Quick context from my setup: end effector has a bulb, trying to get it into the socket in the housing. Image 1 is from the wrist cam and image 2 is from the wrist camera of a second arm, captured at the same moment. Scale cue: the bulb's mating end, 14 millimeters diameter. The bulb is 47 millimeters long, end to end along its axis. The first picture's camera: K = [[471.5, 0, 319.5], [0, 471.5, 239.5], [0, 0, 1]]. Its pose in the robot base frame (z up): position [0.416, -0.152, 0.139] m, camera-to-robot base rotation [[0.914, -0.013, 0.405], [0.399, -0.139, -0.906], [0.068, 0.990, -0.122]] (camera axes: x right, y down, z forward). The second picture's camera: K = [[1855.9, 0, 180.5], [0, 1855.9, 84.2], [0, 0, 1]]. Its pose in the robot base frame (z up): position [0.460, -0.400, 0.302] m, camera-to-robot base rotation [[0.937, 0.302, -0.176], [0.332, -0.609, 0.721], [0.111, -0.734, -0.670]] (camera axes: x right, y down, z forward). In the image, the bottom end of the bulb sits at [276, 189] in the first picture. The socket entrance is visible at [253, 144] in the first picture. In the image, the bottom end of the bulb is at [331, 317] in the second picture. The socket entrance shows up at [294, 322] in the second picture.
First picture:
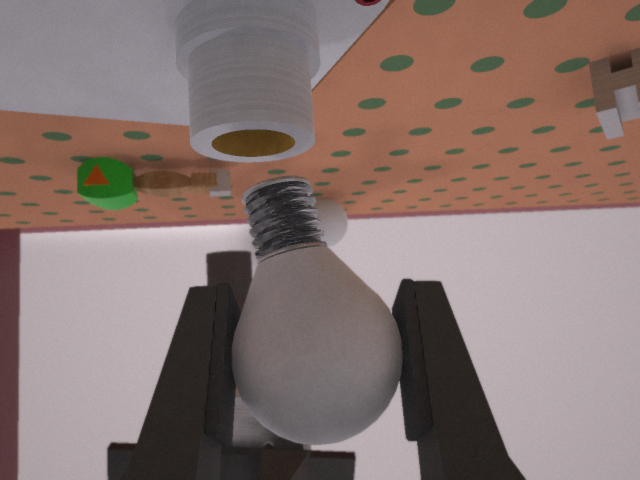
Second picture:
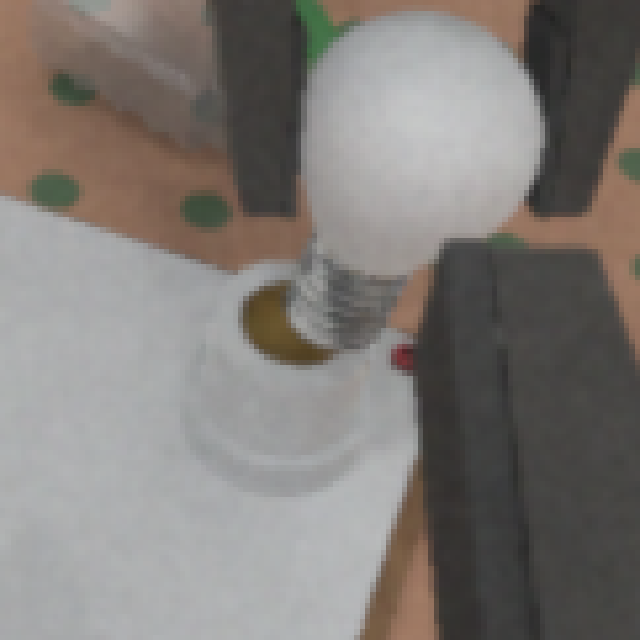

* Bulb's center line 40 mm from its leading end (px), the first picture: [329, 400]
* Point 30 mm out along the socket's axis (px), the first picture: [262, 308]
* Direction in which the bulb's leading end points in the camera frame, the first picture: [-0.25, -0.94, 0.22]
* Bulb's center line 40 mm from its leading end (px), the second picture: [441, 80]
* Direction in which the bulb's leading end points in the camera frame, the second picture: [-0.28, 0.78, 0.56]
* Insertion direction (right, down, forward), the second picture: [-0.11, 0.73, 0.67]
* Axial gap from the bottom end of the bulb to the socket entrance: 8 mm
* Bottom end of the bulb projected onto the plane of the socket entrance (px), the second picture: [322, 353]
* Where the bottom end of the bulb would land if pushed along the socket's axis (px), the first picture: [273, 151]
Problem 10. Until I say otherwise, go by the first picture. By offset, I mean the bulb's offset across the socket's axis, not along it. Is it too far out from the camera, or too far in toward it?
Too far out from the camera, 5 mm.
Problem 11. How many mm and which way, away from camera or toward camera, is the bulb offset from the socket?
5 mm away from the camera.
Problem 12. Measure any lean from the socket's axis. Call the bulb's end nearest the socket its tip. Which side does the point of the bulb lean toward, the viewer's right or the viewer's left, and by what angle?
The viewer's left, 10°
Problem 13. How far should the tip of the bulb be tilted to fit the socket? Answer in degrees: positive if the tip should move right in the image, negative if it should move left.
+10°
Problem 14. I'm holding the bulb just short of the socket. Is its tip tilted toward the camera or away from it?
Away from the camera.
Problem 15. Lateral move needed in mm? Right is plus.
-4 mm
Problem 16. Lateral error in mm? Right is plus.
4 mm
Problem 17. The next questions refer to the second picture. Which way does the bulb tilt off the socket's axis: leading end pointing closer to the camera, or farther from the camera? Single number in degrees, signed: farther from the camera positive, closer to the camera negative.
-9
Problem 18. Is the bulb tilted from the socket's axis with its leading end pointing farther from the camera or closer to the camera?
Closer
